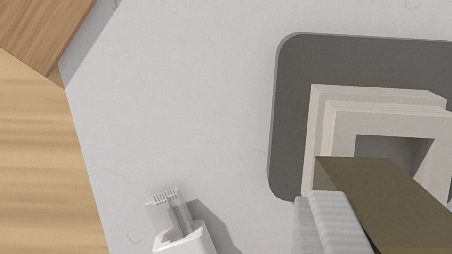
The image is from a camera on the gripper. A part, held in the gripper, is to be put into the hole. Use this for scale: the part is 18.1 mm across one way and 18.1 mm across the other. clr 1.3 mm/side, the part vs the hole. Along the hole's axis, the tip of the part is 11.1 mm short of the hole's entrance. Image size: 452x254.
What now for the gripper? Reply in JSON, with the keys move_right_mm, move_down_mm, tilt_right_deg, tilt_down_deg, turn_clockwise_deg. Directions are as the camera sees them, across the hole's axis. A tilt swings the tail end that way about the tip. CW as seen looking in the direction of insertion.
{"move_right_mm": 13.7, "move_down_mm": -0.6, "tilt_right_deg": -2, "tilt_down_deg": 0, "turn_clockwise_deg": 1}
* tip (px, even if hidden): (348,191)
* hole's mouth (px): (390,173)
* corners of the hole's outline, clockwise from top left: (356,134), (435,138), (423,211), (347,207)
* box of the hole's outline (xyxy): [347, 134, 435, 211]
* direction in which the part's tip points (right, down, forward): [-0.03, -0.24, 0.97]
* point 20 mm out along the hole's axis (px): (416,202)
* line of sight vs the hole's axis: 26°
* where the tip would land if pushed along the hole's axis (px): (338,175)
